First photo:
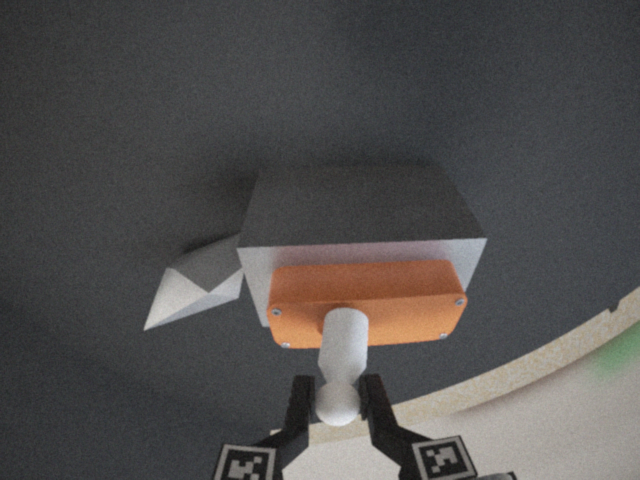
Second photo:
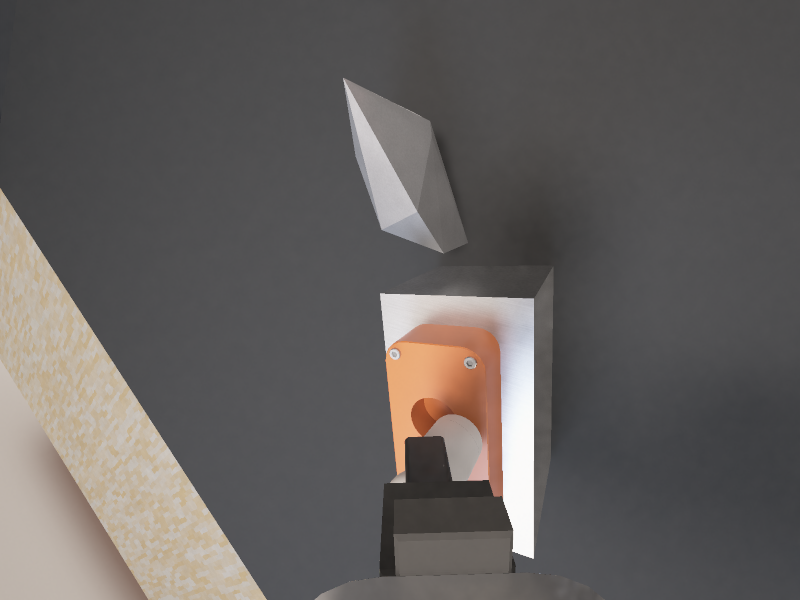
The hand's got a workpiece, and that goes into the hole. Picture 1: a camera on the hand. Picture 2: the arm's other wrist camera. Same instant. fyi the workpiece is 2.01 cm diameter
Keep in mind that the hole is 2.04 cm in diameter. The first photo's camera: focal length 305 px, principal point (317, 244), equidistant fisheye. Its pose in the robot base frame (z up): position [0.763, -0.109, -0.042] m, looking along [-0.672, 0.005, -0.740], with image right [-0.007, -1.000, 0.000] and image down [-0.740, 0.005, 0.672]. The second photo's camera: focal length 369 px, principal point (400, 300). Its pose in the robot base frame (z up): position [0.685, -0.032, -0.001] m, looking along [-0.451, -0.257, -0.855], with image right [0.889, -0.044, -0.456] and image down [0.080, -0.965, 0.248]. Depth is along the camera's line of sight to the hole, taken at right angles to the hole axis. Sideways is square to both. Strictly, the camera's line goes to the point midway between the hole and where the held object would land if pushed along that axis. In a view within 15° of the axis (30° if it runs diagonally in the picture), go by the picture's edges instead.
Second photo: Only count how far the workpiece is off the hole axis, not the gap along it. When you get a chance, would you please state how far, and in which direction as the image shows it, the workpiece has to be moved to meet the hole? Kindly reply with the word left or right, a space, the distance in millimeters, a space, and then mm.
left 11 mm

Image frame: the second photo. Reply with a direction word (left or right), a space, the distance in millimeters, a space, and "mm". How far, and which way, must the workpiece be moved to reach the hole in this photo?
left 11 mm

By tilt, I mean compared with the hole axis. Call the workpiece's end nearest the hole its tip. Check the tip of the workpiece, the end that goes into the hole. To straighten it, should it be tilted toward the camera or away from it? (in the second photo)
Toward the camera

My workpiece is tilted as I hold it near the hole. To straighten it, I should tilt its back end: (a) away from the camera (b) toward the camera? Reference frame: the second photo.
a
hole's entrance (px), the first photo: (337, 328)
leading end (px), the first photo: (346, 320)
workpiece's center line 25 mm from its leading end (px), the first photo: (341, 368)
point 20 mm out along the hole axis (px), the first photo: (338, 364)
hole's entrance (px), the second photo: (433, 420)
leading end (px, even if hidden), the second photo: (456, 438)
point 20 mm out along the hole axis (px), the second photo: (412, 450)
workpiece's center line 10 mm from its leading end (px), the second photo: (448, 451)
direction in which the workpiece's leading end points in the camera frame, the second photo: [0.43, -0.11, 0.90]
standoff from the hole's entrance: 0.2 cm
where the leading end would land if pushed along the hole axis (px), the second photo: (458, 435)
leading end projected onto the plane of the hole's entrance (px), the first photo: (346, 316)

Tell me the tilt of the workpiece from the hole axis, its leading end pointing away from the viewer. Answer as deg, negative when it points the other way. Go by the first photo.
2

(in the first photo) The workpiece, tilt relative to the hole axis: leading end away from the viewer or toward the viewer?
away
